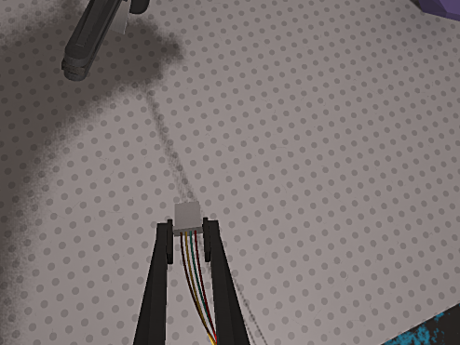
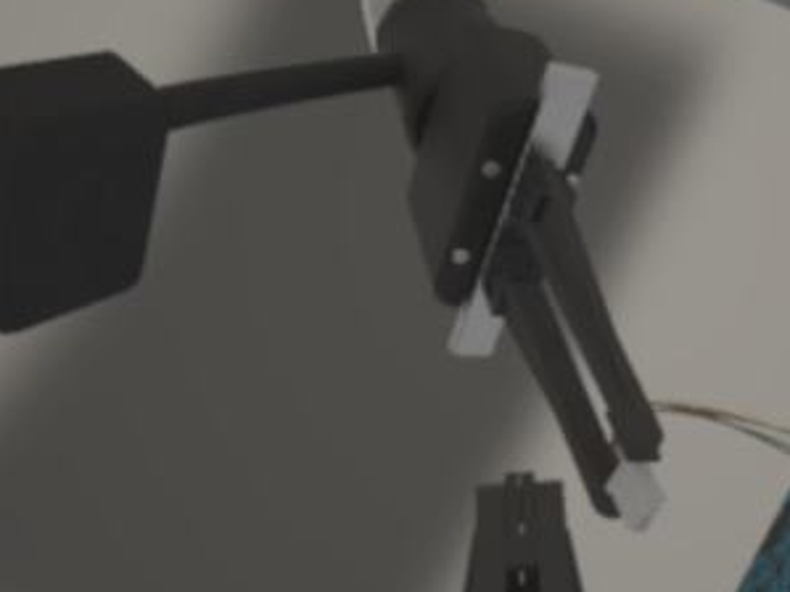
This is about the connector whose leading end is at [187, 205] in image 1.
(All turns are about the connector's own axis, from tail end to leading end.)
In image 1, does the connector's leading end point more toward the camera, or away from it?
away
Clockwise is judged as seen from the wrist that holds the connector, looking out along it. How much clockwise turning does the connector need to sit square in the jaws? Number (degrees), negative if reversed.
7
